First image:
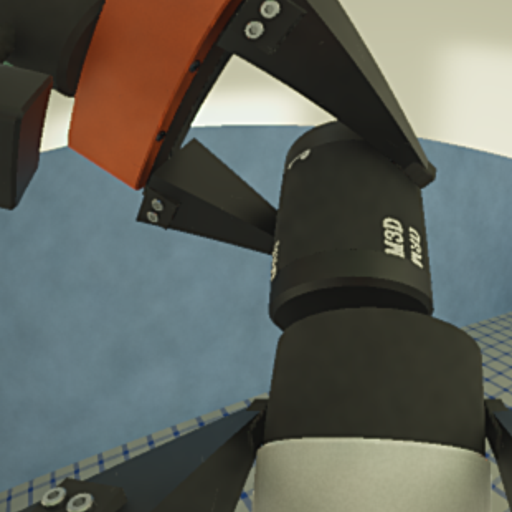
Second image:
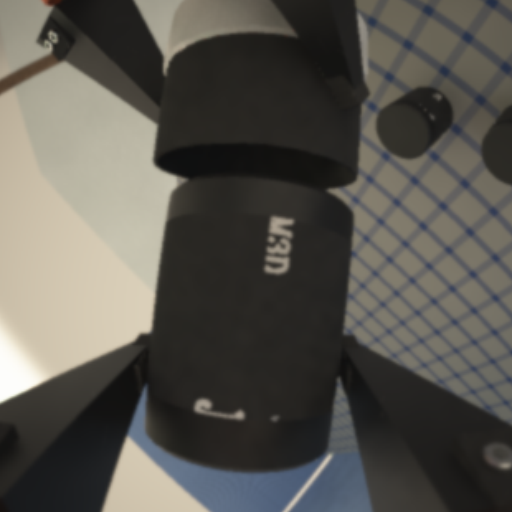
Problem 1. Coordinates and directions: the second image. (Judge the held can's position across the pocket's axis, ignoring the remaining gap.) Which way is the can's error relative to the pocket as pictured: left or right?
Right
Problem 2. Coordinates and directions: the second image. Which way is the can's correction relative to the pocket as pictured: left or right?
Left
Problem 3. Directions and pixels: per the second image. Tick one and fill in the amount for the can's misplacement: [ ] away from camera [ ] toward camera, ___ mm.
Toward camera, 11 mm
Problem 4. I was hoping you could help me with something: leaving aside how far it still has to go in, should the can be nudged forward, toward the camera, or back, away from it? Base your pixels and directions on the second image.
back
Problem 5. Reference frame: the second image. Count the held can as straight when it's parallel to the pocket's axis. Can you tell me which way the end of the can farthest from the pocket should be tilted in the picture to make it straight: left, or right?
Right
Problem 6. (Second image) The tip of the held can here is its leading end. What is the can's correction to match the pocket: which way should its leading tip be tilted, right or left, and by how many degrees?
Left, 2 degrees
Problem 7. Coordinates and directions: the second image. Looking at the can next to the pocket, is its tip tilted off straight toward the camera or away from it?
Its tip is tilted off away from the camera.
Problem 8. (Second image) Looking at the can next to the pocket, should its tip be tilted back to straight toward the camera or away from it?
Its tip should be tilted back toward the camera.
